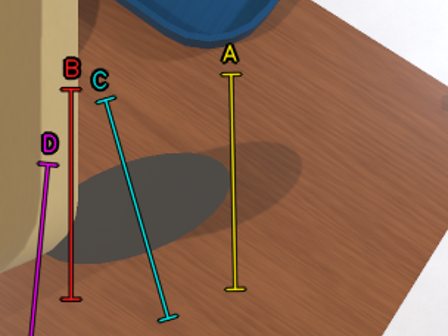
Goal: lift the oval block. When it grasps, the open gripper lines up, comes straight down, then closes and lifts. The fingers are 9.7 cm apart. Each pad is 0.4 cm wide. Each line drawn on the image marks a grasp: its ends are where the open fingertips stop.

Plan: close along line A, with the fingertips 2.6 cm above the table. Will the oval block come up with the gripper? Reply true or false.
false
